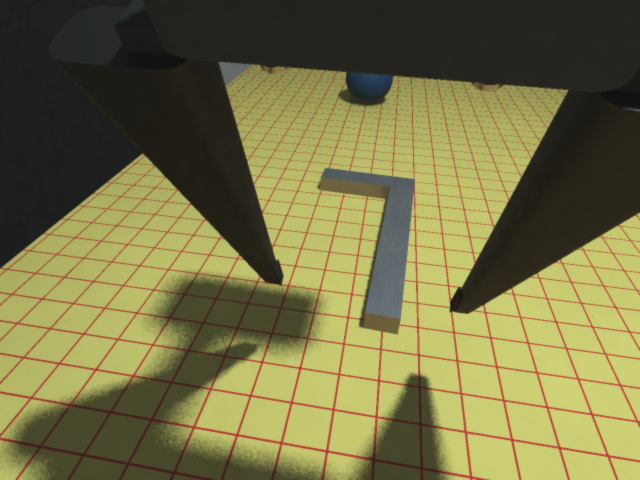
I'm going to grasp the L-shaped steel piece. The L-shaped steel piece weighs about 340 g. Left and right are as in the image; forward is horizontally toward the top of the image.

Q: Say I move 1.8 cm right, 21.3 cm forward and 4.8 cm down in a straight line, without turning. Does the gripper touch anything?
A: Yes
